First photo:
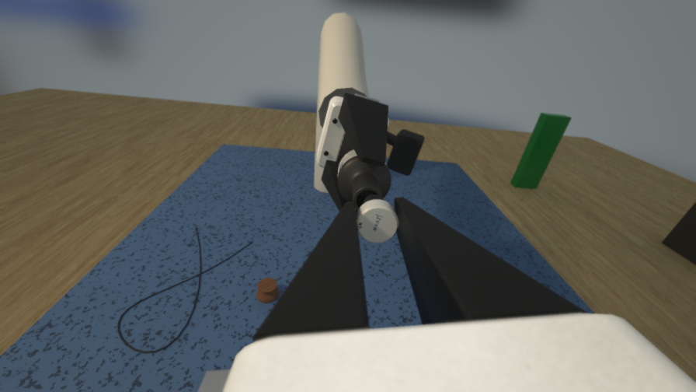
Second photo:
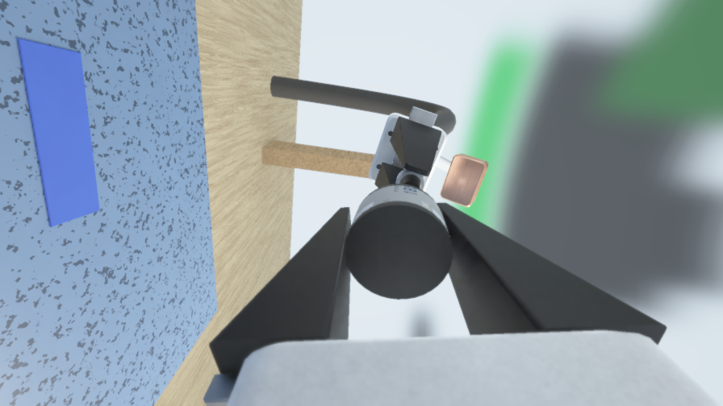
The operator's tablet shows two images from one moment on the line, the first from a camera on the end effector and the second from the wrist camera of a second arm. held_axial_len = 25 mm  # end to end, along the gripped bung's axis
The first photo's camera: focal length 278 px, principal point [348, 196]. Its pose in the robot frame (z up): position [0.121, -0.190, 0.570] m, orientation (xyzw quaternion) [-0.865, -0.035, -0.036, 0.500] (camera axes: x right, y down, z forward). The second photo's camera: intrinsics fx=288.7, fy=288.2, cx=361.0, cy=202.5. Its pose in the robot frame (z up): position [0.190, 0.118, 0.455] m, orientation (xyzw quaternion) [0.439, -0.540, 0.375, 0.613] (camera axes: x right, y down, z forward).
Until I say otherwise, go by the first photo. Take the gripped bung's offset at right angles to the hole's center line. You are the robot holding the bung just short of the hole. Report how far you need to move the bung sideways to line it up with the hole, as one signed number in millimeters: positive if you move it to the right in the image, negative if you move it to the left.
-2.9 mm
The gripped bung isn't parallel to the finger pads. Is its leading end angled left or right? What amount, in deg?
right, 2°
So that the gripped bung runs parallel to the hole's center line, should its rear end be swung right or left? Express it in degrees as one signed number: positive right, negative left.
1
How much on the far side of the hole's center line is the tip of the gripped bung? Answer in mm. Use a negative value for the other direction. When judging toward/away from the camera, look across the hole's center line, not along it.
-6.4
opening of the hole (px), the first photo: [367, 201]
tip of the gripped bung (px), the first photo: [373, 204]
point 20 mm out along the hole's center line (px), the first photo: [370, 215]
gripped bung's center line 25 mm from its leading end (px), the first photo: [377, 225]
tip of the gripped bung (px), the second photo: [410, 190]
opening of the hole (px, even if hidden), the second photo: [398, 200]
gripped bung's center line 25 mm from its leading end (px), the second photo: [410, 181]
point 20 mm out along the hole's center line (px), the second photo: [399, 190]
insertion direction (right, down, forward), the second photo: [-0.13, 0.34, -0.93]
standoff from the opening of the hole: 20.2 mm
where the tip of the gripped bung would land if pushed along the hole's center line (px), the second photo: [411, 201]
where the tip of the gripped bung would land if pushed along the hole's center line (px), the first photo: [370, 190]
